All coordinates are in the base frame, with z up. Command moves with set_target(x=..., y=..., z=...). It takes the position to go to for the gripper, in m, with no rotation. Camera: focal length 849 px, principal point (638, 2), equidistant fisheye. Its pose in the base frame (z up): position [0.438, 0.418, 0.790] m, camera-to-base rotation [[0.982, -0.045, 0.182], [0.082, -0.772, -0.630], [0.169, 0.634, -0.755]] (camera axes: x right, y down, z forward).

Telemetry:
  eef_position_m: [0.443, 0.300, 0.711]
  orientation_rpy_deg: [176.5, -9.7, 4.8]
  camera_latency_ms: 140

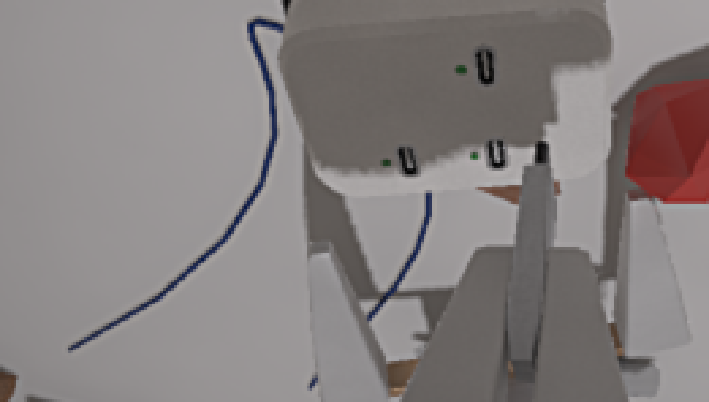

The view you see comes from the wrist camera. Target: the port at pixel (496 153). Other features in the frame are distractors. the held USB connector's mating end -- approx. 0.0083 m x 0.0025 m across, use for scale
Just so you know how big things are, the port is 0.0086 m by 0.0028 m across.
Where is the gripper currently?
[0.443, 0.300, 0.711]
